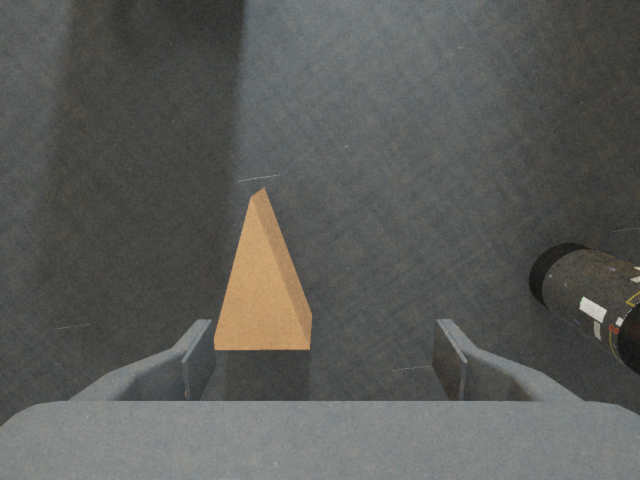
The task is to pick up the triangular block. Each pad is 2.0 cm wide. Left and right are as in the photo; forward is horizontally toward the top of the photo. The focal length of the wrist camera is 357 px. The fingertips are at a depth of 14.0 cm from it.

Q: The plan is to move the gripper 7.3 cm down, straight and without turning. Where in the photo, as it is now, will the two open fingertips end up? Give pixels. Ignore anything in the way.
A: (250, 276) and (396, 276)

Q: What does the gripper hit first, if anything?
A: The triangular block

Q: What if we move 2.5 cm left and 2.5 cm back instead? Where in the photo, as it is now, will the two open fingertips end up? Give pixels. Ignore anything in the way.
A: (159, 397) and (368, 397)

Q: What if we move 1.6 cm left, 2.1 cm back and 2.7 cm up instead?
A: (147, 439) and (404, 440)

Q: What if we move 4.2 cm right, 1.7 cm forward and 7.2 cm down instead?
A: (321, 249) and (471, 248)

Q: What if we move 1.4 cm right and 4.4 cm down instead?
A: (266, 296) and (435, 296)

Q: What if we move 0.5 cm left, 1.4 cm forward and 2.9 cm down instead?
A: (220, 282) and (406, 282)

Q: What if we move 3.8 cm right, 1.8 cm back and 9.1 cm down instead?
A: (315, 292) and (448, 292)

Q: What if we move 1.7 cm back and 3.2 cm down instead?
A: (236, 338) and (411, 337)
